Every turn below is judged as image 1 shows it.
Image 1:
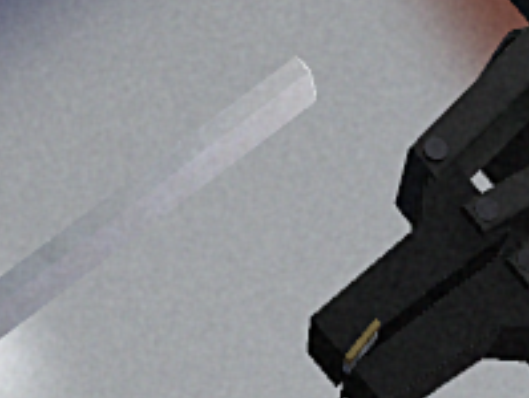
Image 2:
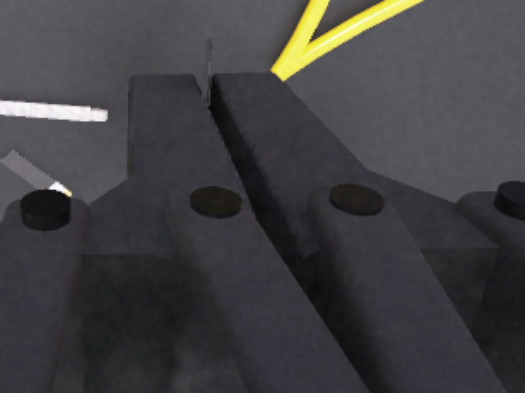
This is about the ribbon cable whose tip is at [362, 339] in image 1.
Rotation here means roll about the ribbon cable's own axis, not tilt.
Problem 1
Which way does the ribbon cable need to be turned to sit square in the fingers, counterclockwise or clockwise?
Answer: Clockwise
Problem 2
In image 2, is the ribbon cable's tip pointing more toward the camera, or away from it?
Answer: Away
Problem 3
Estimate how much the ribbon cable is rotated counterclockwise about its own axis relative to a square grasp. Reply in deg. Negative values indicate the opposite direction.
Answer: 13
